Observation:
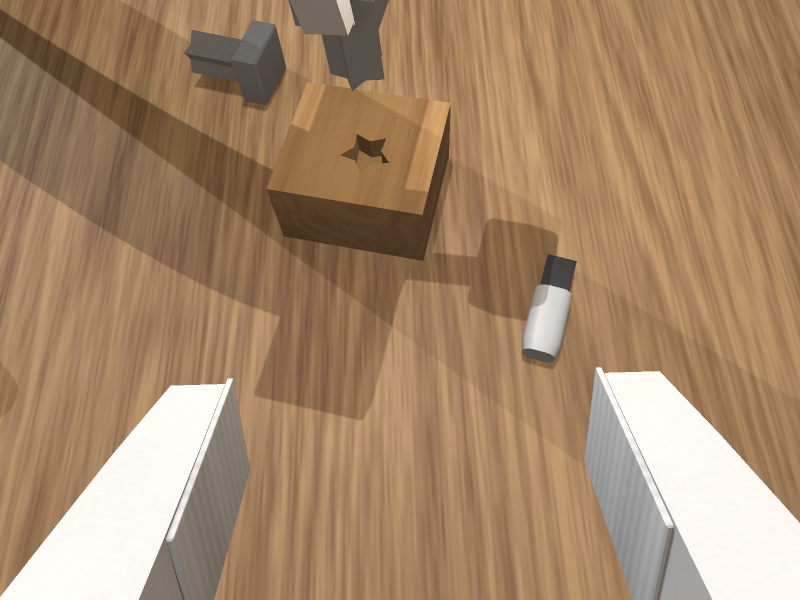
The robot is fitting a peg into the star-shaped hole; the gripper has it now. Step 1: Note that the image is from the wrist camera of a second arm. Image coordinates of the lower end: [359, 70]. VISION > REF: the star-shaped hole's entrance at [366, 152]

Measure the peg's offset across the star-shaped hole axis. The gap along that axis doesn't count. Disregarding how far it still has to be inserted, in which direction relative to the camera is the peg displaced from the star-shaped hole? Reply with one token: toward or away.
away
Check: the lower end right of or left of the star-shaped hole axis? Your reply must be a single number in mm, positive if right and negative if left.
1.7
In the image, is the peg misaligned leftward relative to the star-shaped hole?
No
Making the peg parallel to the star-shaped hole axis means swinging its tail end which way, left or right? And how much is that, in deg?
right, 2°
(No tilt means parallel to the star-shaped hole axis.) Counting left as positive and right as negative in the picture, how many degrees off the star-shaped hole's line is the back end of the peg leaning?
2°
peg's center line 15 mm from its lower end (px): [354, 40]
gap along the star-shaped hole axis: 44.7 mm
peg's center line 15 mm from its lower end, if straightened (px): [355, 41]
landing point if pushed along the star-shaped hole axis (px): [368, 142]
